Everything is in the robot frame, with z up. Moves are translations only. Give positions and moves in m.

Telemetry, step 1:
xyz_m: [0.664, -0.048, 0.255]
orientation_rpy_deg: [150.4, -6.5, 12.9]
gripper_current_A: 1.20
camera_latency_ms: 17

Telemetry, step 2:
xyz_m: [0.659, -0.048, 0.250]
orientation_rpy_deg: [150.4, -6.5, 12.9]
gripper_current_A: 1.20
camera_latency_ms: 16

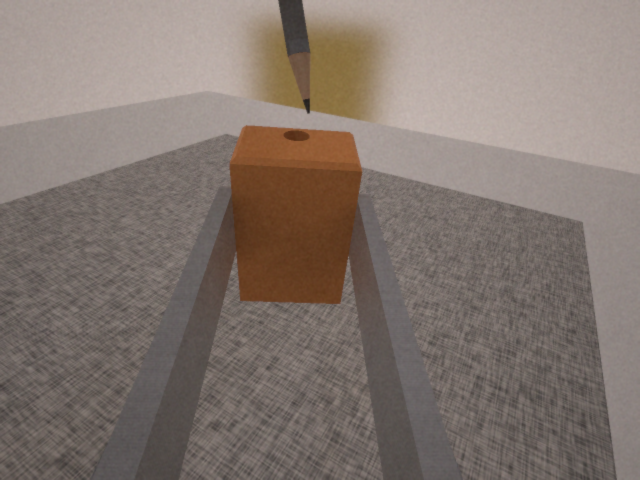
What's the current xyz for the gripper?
[0.659, -0.048, 0.250]
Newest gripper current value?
1.20 A
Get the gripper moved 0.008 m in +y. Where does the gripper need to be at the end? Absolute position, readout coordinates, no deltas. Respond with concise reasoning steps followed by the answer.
Now at [0.659, -0.048, 0.250]
Move by [0.000, 0.008, 0.000]
x: 0.659 + 0.000 = 0.659
y: -0.048 + 0.008 = -0.040
z: 0.250 + 0.000 = 0.250
=> [0.659, -0.040, 0.250]
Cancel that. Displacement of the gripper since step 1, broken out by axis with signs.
[-0.005, 0.000, -0.005]
